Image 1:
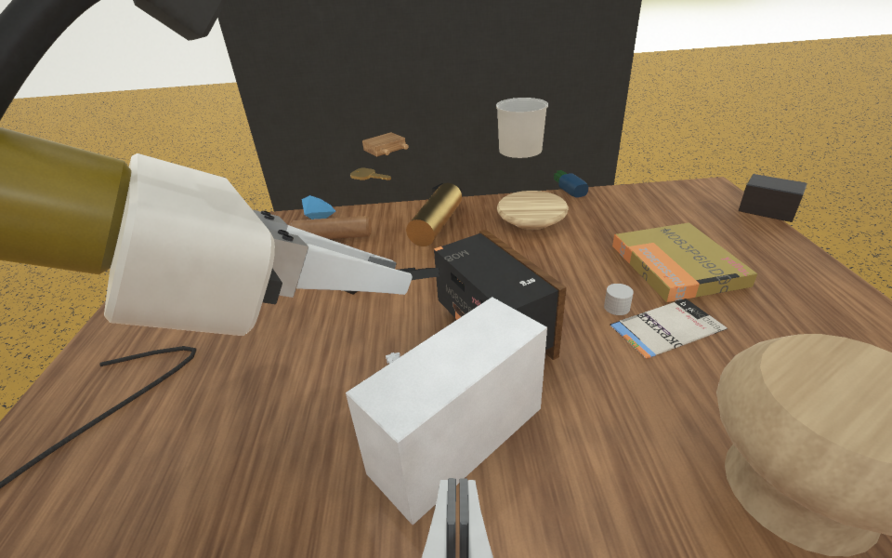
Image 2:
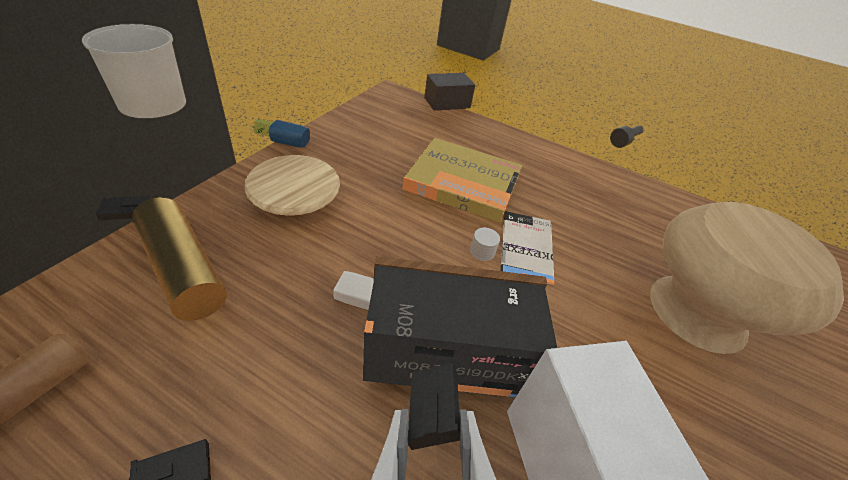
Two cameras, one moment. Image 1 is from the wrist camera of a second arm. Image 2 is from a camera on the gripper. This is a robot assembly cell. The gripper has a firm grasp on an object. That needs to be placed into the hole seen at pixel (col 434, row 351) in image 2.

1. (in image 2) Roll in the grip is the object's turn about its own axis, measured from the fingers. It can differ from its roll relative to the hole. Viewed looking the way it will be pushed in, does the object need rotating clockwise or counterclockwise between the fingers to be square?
clockwise
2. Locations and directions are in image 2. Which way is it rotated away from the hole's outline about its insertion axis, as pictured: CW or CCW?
CCW
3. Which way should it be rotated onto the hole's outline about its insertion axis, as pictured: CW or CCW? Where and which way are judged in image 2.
CW
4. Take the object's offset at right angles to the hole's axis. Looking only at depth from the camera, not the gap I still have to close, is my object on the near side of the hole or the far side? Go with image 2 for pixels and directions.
It's on the near side.
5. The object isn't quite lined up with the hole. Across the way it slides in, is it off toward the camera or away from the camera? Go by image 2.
toward
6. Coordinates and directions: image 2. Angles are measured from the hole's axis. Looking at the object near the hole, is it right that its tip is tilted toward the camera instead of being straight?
No
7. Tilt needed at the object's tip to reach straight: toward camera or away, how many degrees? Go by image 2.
Toward, 13.4°
